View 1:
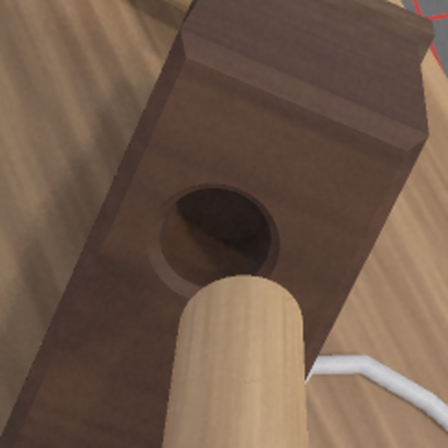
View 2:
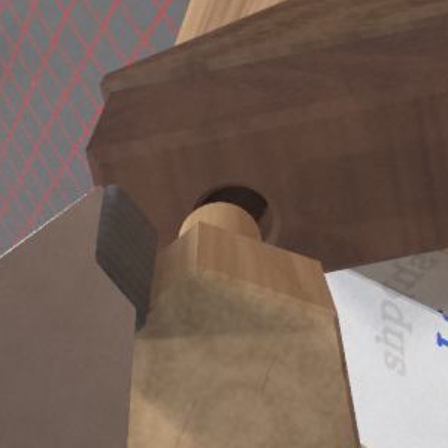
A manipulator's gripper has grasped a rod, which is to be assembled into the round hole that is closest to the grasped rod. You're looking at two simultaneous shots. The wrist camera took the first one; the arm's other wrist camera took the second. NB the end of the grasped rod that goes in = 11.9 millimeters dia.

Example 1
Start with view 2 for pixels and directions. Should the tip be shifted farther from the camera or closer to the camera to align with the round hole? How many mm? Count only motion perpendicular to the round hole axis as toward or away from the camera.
farther, 4.5 mm

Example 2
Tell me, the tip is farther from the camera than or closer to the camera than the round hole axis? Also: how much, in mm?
closer, 4.5 mm

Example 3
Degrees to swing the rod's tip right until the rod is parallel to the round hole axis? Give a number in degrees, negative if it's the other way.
0

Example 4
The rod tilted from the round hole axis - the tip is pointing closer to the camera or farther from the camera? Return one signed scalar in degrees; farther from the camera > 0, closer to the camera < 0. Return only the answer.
8

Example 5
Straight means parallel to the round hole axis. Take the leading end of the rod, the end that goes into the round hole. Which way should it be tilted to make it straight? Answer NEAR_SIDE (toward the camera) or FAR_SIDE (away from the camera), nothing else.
NEAR_SIDE
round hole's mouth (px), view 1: (213, 244)
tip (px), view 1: (241, 327)
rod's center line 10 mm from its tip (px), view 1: (237, 408)
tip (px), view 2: (219, 243)
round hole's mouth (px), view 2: (235, 224)
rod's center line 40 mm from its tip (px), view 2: (223, 407)
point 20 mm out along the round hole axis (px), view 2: (238, 294)
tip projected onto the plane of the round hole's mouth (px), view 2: (219, 199)
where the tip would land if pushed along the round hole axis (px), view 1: (259, 248)

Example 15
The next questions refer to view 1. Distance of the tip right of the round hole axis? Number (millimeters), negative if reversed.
5.0

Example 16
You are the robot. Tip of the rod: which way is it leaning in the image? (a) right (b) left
b

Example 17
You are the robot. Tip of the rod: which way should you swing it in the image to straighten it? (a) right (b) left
a
